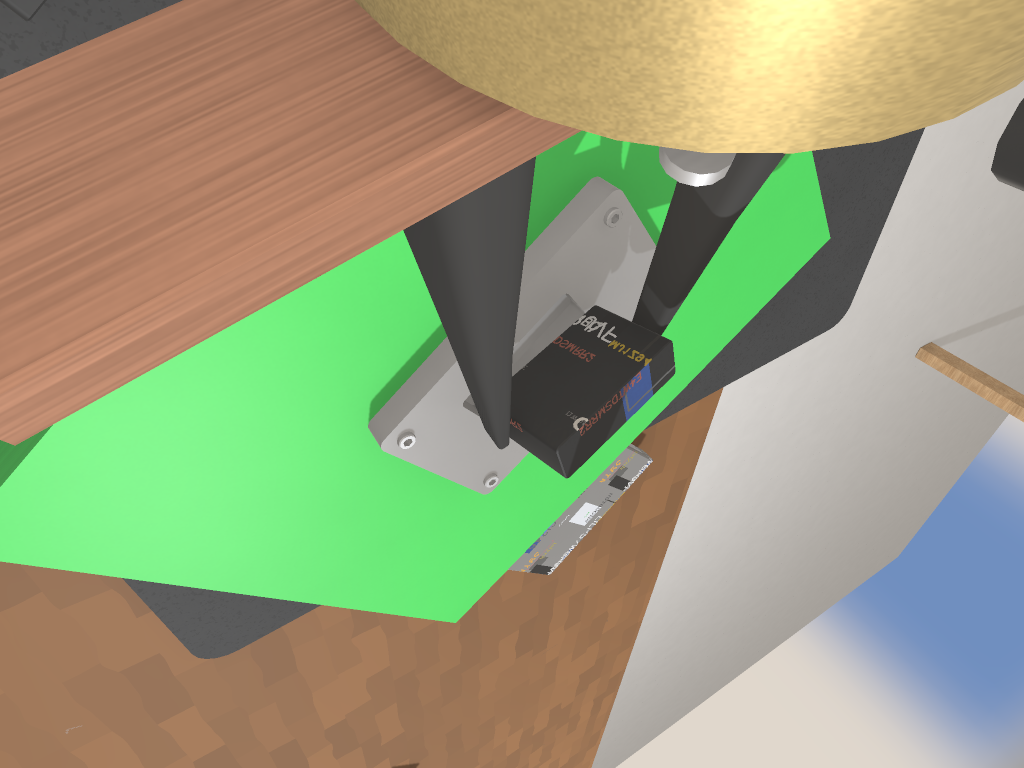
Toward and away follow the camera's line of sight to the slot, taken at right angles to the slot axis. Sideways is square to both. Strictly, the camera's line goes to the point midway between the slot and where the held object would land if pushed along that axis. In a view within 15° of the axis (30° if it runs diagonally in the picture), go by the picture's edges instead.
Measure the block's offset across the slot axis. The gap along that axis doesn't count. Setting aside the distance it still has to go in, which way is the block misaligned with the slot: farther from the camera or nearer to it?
Nearer
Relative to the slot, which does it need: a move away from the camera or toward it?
away
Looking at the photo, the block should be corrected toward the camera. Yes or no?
No
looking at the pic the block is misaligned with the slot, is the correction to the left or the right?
to the left
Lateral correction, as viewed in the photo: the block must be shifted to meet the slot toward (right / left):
Left
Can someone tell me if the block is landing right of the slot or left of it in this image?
It's landing right of it.
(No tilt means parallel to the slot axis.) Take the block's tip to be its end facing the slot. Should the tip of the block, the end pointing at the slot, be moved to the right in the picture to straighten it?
Yes
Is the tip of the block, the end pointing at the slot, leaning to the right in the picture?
No
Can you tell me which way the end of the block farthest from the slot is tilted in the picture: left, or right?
Right
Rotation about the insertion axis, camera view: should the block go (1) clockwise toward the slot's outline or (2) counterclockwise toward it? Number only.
2
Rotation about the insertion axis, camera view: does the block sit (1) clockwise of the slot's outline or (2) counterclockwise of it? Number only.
1
